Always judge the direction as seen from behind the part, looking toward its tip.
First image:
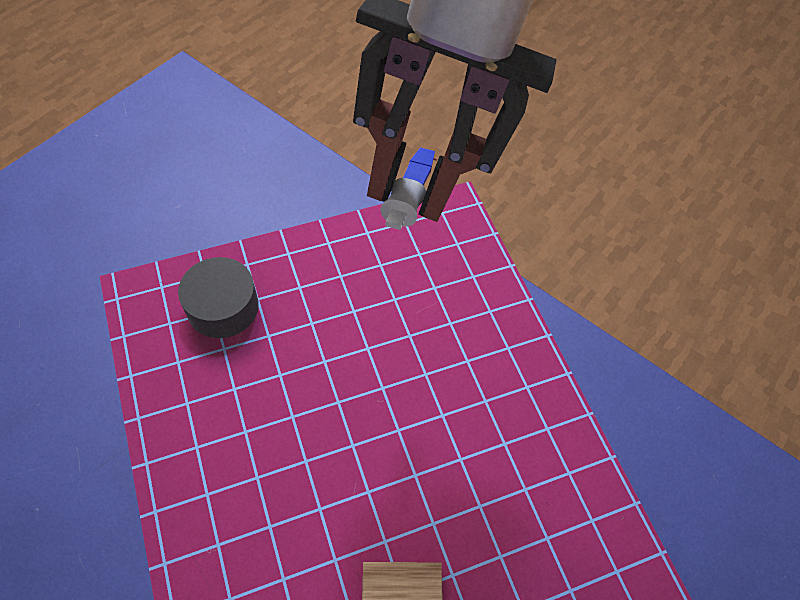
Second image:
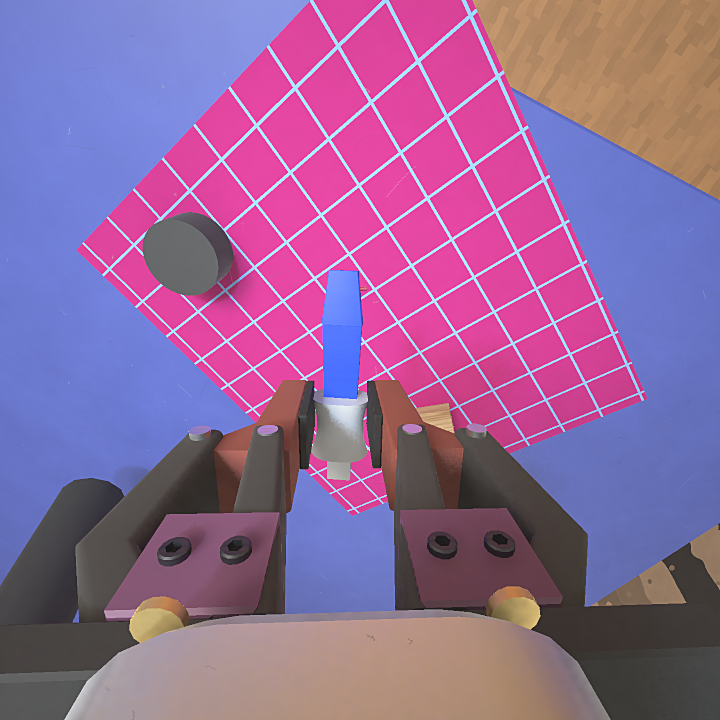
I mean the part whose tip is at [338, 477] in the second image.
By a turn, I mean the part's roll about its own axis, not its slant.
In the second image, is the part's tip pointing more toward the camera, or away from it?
Away
